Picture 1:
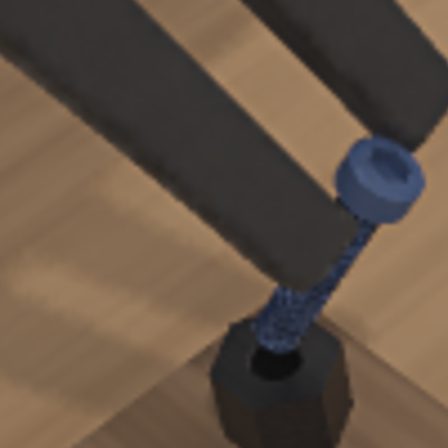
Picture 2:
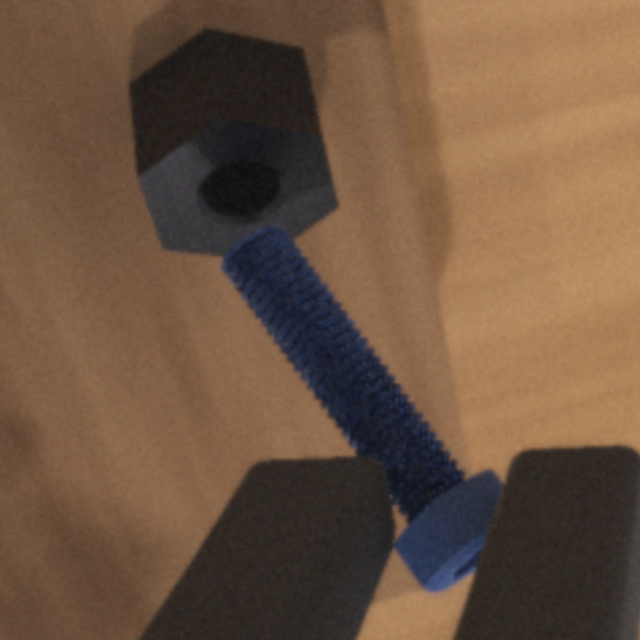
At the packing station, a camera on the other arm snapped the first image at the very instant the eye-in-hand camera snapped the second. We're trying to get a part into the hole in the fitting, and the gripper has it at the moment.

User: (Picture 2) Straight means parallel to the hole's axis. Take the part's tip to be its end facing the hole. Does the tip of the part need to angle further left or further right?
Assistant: Further right

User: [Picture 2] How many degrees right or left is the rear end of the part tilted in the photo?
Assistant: 23° right.

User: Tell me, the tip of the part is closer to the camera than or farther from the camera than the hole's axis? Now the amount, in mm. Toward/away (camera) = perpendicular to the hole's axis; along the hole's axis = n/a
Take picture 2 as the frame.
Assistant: 0.7 mm farther

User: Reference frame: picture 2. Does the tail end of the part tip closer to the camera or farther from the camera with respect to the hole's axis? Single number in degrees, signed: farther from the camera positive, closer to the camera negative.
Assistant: +21

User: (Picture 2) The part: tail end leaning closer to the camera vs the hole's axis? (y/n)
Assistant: no
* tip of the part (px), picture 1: [275, 333]
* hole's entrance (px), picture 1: [275, 358]
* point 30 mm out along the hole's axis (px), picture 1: [219, 85]
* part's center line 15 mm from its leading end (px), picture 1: [354, 217]
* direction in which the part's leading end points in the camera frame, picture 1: [-0.48, 0.66, 0.57]
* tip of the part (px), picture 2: [252, 247]
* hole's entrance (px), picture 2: [242, 193]
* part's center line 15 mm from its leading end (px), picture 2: [410, 462]
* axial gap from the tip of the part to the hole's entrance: 3.7 mm
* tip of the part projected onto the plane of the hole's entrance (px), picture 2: [244, 202]
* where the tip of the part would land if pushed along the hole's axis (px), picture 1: [281, 362]
